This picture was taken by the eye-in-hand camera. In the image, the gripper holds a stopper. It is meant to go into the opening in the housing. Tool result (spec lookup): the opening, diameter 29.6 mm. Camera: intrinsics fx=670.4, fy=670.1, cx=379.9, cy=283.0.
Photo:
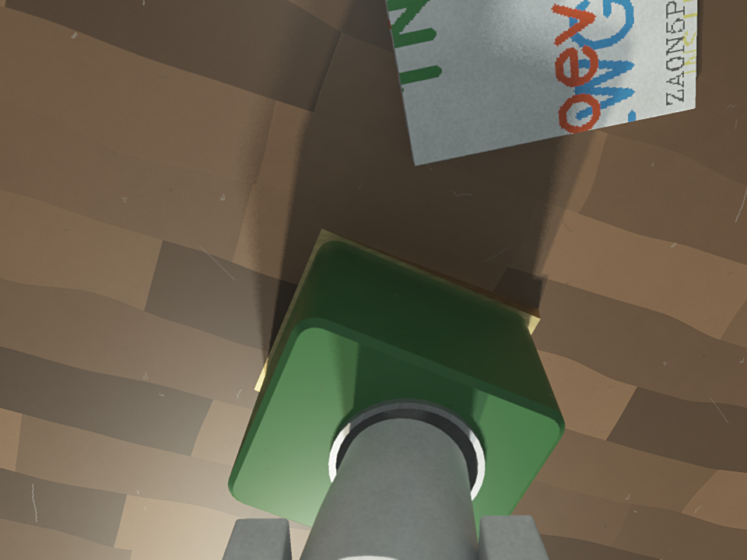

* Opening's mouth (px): (406, 468)
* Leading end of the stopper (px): (405, 472)
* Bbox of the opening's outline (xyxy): [335, 408, 478, 524]
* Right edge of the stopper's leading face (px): (467, 476)
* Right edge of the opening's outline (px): (478, 468)
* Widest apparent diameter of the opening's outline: 143 px
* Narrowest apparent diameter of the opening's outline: 115 px
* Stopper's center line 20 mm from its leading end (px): (394, 541)
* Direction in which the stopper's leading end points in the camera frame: [0.13, -0.33, 0.93]
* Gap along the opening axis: 0.35 cm
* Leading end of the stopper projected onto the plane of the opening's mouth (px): (405, 461)
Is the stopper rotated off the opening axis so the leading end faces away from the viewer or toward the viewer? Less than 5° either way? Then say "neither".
neither
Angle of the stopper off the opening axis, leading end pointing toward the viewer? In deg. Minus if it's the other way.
-3.9
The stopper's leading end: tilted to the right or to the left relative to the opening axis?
Right
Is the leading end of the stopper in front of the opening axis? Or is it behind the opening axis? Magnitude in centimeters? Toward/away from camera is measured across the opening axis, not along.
In front, 0.18 cm
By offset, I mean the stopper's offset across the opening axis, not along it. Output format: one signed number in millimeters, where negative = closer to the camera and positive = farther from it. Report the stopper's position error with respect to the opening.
-1.8
